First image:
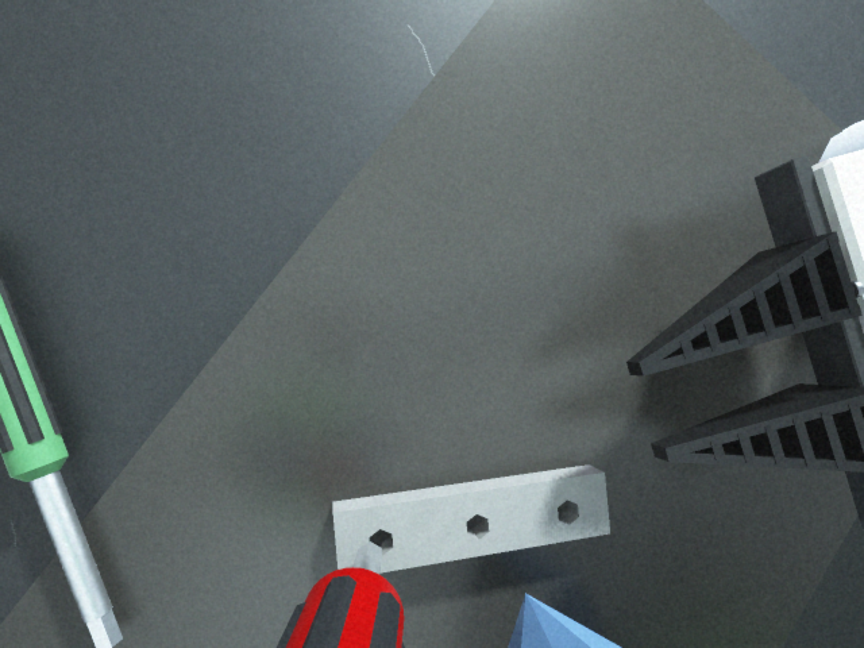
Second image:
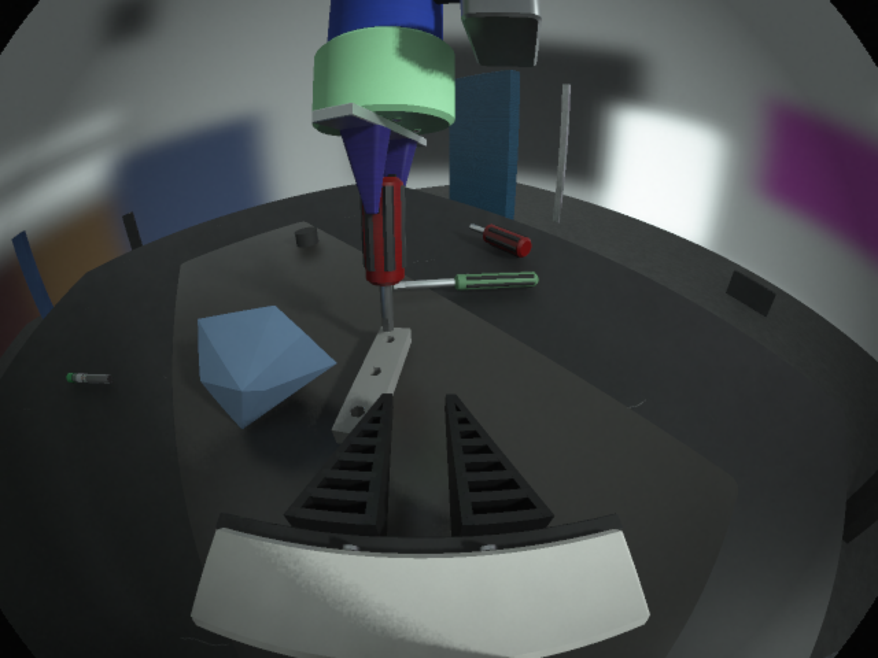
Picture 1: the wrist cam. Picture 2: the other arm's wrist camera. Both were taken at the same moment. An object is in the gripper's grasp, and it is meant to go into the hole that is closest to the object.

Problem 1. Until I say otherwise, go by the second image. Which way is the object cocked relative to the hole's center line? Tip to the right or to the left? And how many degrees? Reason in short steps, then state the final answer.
Tip at (388, 330)
50 mm back along its center line: (384, 255)
If it were straight, that would be at (380, 259)
The difference has a component of 4.5 px to the right
At about 1.68 px/mm, that's 4.5 / 1.68 = 2.7 mm
Its tail end leans asin(2.7 / 50) = 3° that way, so its tip points to the left
Final answer: 3° left
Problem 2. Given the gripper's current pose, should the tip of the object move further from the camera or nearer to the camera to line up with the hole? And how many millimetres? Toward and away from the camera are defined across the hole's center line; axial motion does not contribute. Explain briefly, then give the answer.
The second image: tip at (388, 330), hole at (388, 339)
The first image: tip at (370, 554), hole at (381, 542)
Let g be the gap along the axis, d the offset away from the second image's camera, and s the offset to the right in the second image
s ≈ 0.3 mm
In the second image it looks 6.2 mm out along the axis: 0.81 g + 0.59 d = 6.2
In the first image it looks -4.0 mm across the axis (right is positive): -0.98 d - 0.2 s = -4.0
Solving: g = 4.7 mm, d = 4.0 mm
Final answer: 4.0 mm nearer
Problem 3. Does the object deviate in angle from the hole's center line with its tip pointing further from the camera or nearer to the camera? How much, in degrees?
10° nearer
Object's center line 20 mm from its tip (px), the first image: (361, 585)
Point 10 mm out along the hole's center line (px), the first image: (384, 555)
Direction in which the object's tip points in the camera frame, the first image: [0.00, 0.00, 1.00]
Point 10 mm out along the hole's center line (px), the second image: (387, 326)
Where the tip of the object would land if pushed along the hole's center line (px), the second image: (388, 335)
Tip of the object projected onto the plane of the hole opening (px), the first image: (369, 547)
